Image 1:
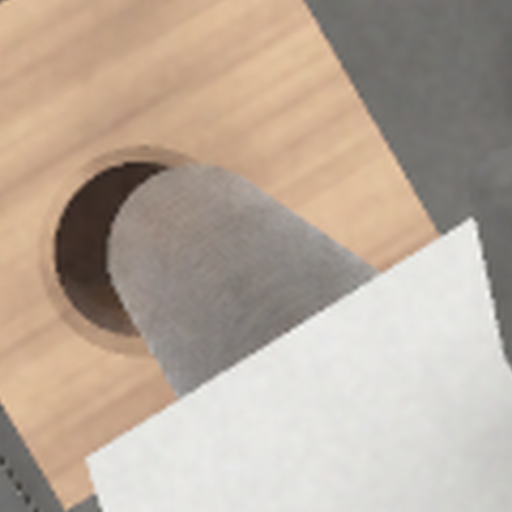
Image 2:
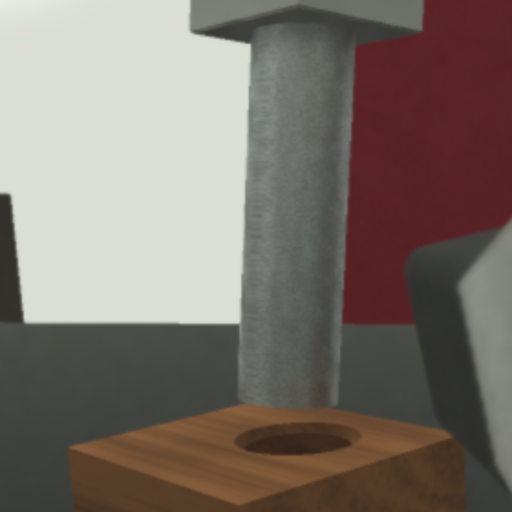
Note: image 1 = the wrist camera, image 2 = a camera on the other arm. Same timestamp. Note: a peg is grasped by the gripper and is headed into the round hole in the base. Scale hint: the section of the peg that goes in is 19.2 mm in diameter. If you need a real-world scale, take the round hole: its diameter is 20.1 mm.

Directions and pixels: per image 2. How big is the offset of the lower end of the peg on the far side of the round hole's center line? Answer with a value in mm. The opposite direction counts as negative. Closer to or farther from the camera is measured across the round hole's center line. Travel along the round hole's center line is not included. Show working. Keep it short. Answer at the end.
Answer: Tip at (287, 400), round hole at (297, 437)
Gap along the axis ≈ 6.2 mm
Pushed straight in, it lands at (289, 431)
Its miss has a component of 6.3 px away from the camera
Scale that way ≈ 1.34 px/mm
Offset = 6.3 / 1.34 = 4.7 mm
Answer: 4.7
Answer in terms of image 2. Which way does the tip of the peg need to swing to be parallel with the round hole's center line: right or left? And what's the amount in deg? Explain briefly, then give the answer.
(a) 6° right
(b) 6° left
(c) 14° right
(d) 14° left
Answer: Tip at (287, 400)
50 mm back along its center line: (298, 134)
If it were straight, that would be at (270, 134)
The difference has a component of 28.3 px right
At about 5.45 px/mm, that's 28.3 / 5.45 = 5.2 mm
Its rear end leans asin(5.2 / 50) = 6° that way, so its tip points left
Answer: a
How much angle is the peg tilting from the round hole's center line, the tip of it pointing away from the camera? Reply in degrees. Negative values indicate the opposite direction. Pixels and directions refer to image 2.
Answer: -4
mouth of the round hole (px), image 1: (143, 251)
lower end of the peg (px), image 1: (195, 251)
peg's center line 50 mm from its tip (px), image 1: (345, 413)
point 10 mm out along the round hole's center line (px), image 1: (155, 261)
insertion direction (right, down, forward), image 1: [-0.12, 0.02, 0.99]
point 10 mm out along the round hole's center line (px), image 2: (294, 385)
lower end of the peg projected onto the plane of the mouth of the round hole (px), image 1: (186, 245)
